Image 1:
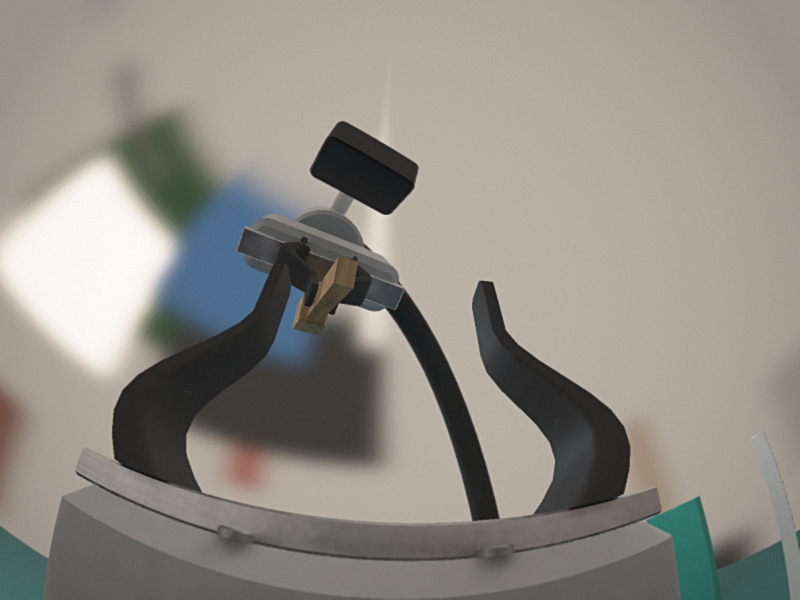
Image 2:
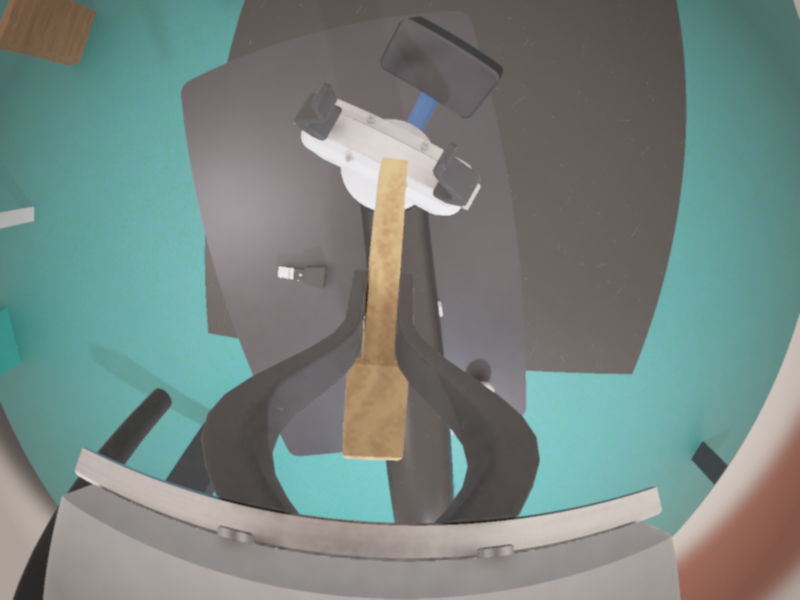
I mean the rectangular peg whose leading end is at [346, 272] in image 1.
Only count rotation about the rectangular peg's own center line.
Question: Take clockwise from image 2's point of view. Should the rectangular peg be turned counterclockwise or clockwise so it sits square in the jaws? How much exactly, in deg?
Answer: counterclockwise, 5°
